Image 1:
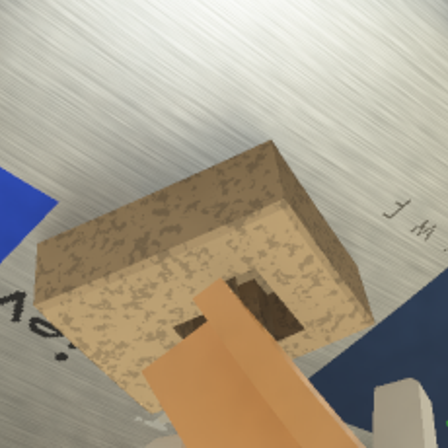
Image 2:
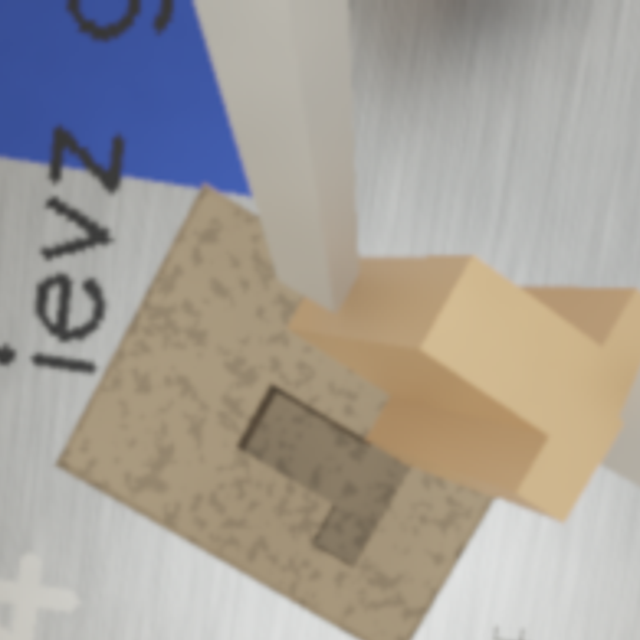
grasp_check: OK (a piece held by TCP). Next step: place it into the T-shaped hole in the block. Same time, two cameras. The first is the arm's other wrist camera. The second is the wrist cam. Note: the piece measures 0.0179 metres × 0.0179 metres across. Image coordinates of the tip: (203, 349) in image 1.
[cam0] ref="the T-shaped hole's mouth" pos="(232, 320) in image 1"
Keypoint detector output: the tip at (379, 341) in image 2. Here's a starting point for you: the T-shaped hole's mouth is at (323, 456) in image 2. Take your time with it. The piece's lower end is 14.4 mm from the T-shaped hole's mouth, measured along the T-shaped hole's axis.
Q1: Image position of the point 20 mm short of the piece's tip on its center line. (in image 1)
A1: (265, 436)
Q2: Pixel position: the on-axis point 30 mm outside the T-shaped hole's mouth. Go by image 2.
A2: (314, 438)
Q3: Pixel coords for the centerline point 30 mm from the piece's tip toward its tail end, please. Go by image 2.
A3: (496, 359)
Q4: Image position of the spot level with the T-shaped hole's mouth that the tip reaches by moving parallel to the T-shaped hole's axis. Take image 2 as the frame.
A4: (377, 359)
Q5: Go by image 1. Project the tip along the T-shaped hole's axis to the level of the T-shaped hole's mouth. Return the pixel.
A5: (194, 278)
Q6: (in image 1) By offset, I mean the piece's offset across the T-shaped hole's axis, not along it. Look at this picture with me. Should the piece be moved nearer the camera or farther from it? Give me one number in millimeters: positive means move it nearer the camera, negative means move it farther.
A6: -11.1 mm
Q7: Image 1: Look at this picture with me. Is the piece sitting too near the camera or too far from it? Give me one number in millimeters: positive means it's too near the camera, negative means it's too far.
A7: +11.1 mm
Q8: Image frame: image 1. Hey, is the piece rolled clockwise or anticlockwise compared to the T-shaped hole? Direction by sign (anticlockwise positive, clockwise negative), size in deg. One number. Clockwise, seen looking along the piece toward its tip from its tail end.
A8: 0
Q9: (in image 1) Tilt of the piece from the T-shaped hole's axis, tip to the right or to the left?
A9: left
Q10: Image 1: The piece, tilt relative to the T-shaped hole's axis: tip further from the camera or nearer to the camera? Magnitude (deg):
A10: further, 9°
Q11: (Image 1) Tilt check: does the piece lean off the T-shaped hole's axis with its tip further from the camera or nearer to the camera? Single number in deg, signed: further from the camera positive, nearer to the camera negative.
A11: +9
